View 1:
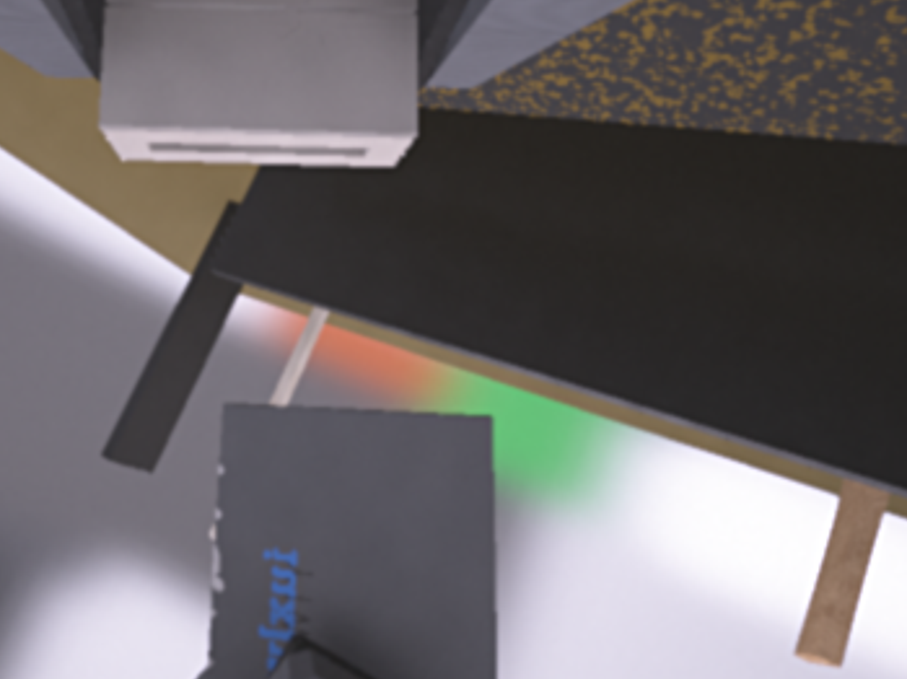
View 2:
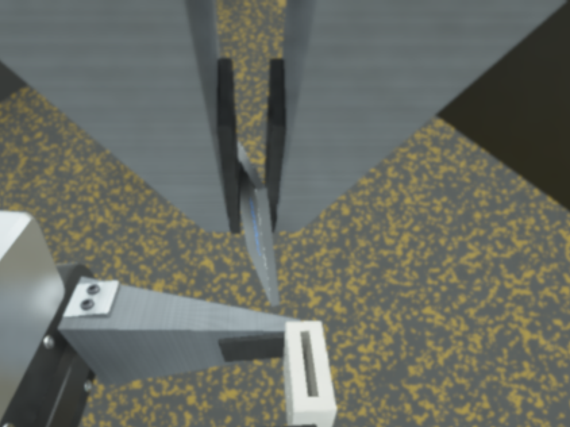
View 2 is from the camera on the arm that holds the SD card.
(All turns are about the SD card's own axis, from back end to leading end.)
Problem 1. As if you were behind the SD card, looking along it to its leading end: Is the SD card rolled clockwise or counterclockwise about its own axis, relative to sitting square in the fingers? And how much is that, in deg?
Counterclockwise, 14.9°
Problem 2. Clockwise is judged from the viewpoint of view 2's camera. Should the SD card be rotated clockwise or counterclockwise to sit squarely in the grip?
Clockwise
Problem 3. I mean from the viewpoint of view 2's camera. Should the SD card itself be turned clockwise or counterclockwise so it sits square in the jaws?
Clockwise
